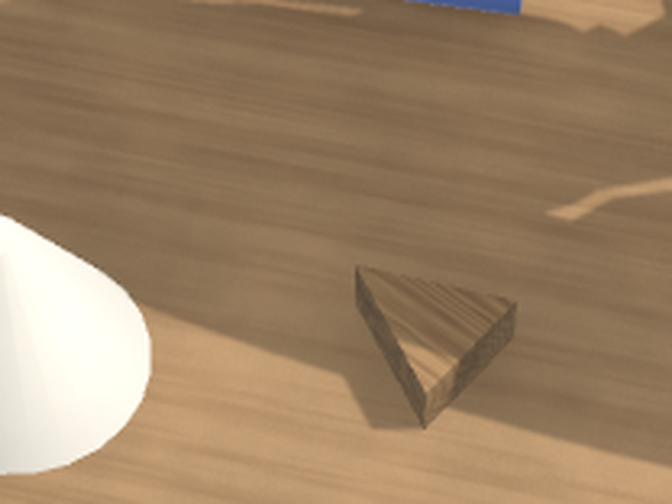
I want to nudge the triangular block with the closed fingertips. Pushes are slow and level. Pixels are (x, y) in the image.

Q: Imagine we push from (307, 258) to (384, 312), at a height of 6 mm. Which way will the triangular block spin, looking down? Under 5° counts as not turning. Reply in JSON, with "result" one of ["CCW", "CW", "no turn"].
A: {"result": "no turn"}
